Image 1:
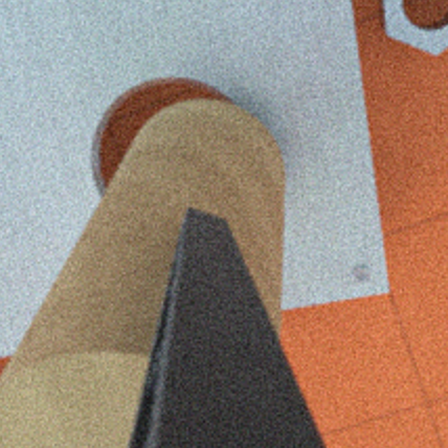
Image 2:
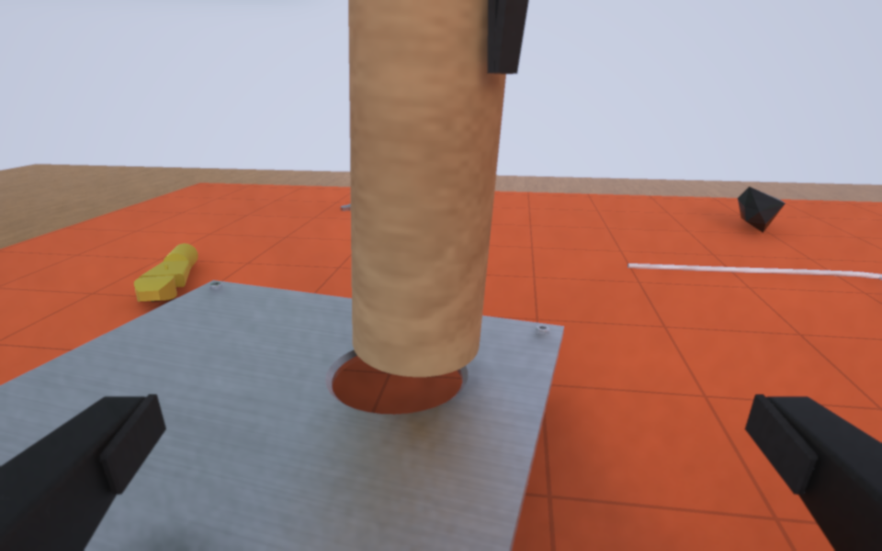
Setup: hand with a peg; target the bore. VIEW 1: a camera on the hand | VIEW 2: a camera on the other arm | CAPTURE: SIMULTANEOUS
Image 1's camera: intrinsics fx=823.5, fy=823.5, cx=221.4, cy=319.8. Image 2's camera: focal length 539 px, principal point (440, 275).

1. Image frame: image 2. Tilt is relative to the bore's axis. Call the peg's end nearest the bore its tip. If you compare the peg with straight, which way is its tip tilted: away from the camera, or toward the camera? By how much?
Away from the camera, 4 degrees
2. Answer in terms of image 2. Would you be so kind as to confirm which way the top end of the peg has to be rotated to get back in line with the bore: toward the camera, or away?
Away
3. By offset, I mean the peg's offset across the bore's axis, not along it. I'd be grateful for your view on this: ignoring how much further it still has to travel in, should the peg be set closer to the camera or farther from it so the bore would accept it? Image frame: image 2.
closer
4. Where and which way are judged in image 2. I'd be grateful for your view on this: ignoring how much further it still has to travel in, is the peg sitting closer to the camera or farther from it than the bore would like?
farther
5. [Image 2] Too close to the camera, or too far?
Too far.
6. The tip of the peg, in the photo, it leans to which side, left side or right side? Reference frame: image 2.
left
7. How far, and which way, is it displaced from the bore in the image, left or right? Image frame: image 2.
4.9 mm right
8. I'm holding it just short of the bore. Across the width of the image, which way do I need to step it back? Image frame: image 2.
To the left.
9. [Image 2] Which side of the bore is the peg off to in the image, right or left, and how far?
Right, 4.9 mm
